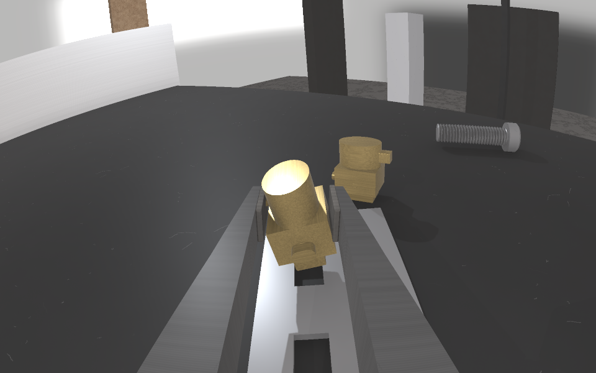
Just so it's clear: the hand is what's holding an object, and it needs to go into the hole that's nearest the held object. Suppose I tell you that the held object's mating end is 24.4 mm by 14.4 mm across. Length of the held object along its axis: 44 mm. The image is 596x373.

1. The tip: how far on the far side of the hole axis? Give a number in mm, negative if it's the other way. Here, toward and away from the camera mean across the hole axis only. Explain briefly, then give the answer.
Tip at (310, 252), hole at (308, 269)
Gap along the axis ≈ 10.5 mm
Pushed straight in, it lands at (312, 268)
Its miss has a component of 0.9 px farther from the camera
Scale that way ≈ 1.24 px/mm
Offset = 0.9 / 1.24 = 0.7 mm
Final answer: 0.7
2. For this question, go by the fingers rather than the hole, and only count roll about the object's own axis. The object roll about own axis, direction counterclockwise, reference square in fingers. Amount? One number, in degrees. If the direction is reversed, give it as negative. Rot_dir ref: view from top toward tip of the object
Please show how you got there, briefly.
Across its tip, its midline runs from (297, 255) to (324, 249)
Square in the fingers, that would run from (297, 254) to (324, 249)
So it's rolled about 1° counterclockwise
Final answer: 1
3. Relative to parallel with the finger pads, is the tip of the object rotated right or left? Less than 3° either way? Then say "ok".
Right
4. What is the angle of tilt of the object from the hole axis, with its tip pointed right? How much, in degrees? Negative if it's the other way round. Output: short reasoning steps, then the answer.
Tip at (310, 252)
30 mm back along its center line: (294, 202)
If it were straight, that would be at (306, 198)
The difference has a component of 13.0 px left
At about 2.22 px/mm, that's 13.0 / 2.22 = 5.9 mm
Its top leans asin(5.9 / 30) = 11° that way, so its tip points right
Final answer: 11
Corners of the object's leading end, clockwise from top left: (297, 240), (322, 235), (326, 264), (297, 270)
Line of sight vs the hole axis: 50°
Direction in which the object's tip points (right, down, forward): [0.27, 0.84, 0.47]
